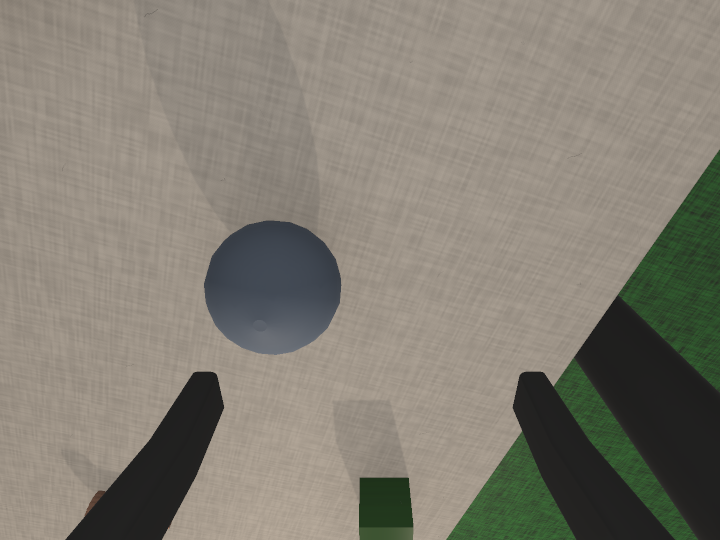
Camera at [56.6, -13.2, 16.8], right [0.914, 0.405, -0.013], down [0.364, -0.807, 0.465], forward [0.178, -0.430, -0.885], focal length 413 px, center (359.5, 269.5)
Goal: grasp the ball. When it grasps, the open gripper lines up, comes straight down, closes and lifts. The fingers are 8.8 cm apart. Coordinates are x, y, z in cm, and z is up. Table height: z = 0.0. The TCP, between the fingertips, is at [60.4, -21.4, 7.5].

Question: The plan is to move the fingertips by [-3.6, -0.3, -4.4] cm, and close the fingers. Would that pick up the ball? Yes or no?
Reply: Yes

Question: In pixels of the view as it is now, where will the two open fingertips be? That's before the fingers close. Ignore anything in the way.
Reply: [162, 284] and [393, 284]
